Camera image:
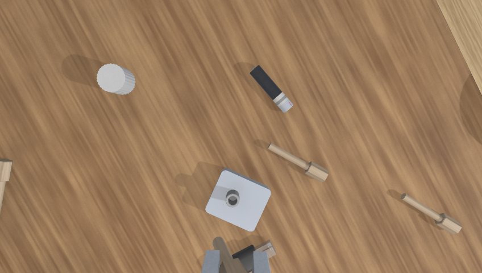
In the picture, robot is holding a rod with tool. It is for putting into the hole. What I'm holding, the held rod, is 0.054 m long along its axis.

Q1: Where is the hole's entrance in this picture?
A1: [232, 200]

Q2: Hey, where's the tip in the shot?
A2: [218, 242]

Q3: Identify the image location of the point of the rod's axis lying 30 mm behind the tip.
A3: [228, 265]

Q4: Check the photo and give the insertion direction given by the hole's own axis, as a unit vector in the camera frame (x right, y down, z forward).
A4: [-0.01, -0.05, 1.00]

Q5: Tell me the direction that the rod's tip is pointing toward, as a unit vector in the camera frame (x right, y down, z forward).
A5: [-0.20, 0.03, 0.98]

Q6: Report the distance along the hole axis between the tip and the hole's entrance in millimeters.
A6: Can't tell exactly when looking along the axis: roughly 72 to 97 mm. A side view would settle it.

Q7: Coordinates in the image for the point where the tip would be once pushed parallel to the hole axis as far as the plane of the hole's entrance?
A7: [225, 198]

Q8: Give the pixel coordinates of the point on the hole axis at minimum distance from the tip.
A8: [229, 245]

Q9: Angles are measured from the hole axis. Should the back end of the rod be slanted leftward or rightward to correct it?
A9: It should be slanted leftward.

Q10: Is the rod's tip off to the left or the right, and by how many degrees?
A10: The left, 11°

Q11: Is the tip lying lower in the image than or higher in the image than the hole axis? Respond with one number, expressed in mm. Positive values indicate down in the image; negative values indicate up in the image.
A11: -1.6

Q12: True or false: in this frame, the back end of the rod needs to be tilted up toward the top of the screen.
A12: False

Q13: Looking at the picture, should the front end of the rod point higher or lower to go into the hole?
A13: higher

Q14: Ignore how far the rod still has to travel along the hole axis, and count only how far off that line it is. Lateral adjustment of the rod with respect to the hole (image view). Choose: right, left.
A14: Right

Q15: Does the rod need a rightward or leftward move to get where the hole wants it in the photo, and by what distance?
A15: Rightward, 5.4 mm
